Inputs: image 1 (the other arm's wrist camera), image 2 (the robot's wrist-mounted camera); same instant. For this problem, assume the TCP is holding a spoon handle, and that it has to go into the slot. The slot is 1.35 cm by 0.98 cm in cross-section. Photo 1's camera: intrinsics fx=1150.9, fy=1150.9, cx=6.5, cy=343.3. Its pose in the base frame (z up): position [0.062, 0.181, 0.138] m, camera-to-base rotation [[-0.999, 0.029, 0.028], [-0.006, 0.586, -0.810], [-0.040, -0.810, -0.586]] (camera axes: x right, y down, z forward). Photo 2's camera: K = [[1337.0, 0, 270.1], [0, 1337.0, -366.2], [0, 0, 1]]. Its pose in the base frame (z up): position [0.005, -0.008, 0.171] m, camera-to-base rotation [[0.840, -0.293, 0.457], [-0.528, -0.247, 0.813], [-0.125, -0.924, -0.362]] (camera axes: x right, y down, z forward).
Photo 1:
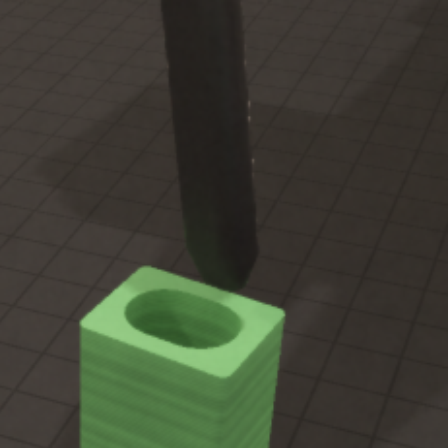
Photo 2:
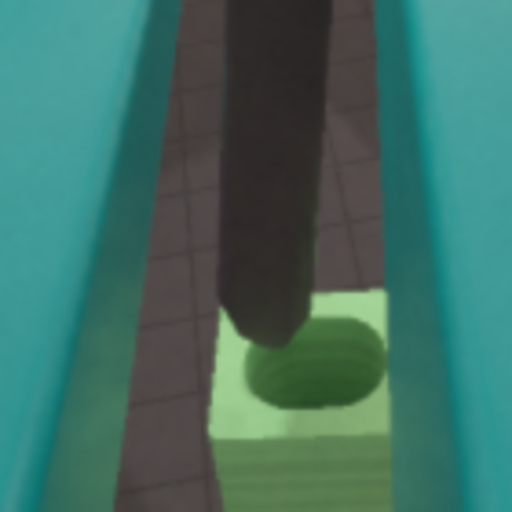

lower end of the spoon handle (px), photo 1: [224, 281]
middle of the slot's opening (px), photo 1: [182, 318]
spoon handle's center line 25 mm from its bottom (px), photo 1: [205, 57]
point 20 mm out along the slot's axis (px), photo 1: [191, 157]
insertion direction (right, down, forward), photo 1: [0.04, 0.81, 0.59]
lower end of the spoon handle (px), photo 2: [262, 330]
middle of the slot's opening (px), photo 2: [315, 361]
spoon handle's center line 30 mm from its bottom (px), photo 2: [275, 64]
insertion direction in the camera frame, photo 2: [0.13, 0.92, 0.36]
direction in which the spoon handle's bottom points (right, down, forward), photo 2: [-0.04, 0.92, 0.38]
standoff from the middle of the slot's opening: 5.6 mm
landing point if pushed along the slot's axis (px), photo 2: [270, 375]
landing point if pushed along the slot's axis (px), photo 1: [220, 323]
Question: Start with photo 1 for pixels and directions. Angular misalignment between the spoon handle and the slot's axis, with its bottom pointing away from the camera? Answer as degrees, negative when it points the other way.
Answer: -5
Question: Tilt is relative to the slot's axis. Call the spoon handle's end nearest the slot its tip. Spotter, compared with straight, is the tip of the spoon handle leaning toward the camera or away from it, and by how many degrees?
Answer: Toward the camera, 5°
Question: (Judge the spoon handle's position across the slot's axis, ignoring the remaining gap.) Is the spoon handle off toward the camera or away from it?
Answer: toward
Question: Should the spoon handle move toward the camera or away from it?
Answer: away
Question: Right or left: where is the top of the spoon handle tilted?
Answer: left
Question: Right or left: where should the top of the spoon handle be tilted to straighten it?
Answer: right
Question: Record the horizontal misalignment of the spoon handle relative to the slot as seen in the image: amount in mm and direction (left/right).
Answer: 4.3 mm right
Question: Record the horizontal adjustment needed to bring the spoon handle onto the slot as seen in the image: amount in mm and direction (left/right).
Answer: 4.3 mm left
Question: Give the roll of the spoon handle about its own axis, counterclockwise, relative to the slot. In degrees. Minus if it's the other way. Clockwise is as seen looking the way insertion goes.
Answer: -21
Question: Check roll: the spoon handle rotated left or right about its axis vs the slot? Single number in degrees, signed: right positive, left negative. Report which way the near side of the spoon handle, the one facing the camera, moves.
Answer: -21
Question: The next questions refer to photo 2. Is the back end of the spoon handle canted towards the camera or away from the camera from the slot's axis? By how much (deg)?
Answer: towards, 2 degrees
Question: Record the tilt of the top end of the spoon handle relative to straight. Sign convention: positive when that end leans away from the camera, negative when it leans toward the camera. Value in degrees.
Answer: -2°
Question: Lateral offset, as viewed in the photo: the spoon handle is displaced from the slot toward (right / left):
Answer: Left
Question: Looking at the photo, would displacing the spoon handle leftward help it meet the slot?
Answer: No
